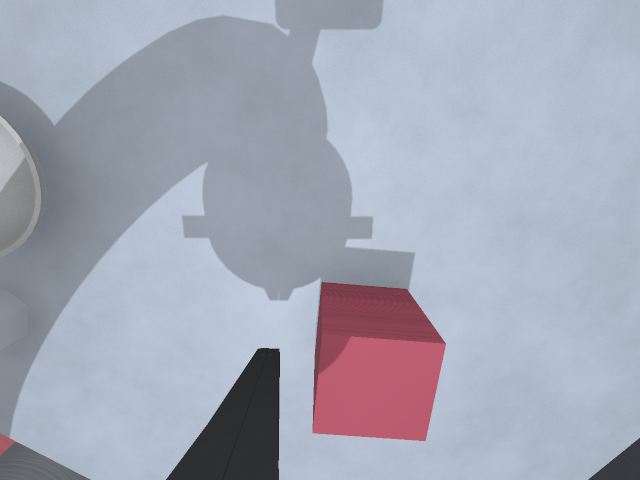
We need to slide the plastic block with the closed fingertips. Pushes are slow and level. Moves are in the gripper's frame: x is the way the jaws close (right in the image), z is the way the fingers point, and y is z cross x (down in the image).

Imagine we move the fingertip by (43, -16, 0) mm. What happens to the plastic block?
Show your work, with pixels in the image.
The push goes from (269, 352) to (348, 327).
In the image, it goes mostly right.
The center of mass is at (366, 350). Projected to the push's height, it's at (368, 359).
The push's line passes above the center of mass.
Pushing right, above the center of mass, turns it clockwise.
Answer: It slides, and turns clockwise by about 25° (seen from above).
